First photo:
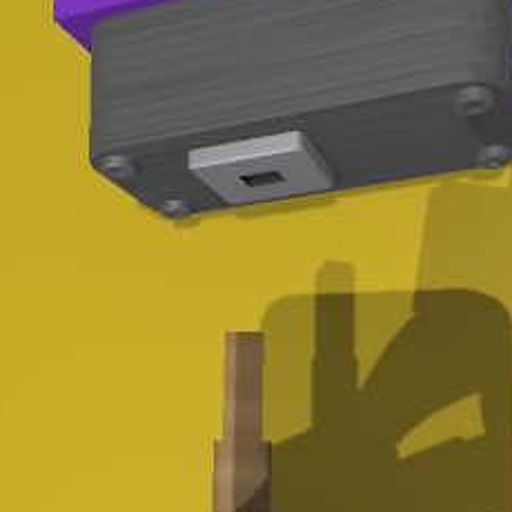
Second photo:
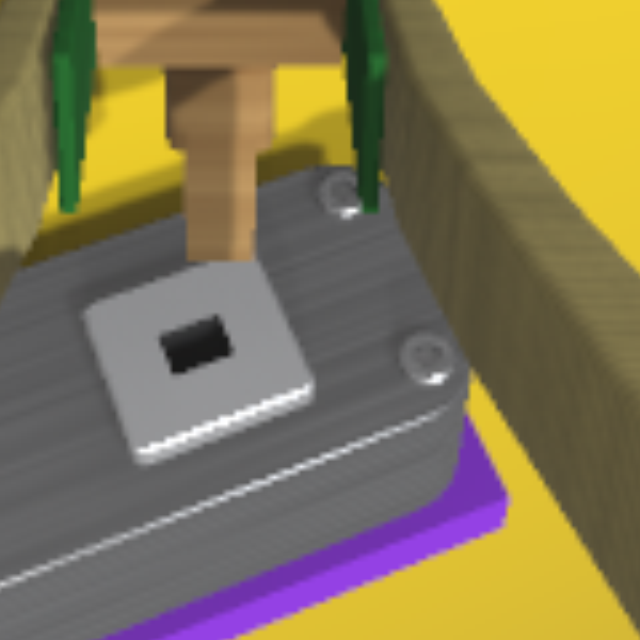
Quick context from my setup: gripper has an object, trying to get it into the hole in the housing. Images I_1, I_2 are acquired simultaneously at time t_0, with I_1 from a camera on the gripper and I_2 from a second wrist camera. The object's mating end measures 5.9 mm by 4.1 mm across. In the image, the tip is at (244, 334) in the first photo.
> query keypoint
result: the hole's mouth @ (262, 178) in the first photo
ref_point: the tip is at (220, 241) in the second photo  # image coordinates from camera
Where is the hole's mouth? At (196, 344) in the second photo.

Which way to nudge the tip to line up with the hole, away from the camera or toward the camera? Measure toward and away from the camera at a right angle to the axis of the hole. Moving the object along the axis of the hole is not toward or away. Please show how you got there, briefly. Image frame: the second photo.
The second photo: tip at (220, 241), hole at (196, 344)
The first photo: tip at (244, 334), hole at (262, 178)
Let g be the gap along the axis, d the offset away from the second photo's camera, and s the offset to the right in the second photo
s ≈ 3.1 mm
In the second photo it looks 8.6 mm out along the axis: 0.46 g + 0.89 d - 0.02 s = 8.6
In the first photo it looks 23.7 mm out along the axis: 0.92 g + 0.39 d + 0.03 s = 23.7
Solving: g = 27.6 mm, d = -4.5 mm
=> Away

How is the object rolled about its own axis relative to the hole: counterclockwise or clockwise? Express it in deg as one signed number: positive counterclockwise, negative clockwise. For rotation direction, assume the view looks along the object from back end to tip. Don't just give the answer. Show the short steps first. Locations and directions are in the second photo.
Across its tip, its midline runs from (186, 241) to (253, 241)
Matched to the hole, that would run from (189, 252) to (251, 231)
So it's rolled about 21° clockwise
=> -21
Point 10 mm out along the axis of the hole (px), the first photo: (264, 236)
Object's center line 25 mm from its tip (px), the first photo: (241, 496)
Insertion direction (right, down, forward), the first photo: [-0.03, -0.98, 0.21]
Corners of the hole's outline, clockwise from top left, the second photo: (157, 336), (218, 313), (235, 353), (173, 377)
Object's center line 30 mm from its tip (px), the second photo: (219, 31)
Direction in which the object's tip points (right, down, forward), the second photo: [0.00, 0.68, 0.73]
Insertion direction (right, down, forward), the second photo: [0.03, 0.67, 0.74]
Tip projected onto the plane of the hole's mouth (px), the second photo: (229, 382)
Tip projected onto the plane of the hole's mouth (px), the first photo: (241, 169)

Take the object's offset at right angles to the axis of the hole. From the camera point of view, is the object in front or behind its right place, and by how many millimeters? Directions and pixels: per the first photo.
In front, 4.2 mm

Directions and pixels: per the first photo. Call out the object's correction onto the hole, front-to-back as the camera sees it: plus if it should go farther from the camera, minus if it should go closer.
+4.2 mm
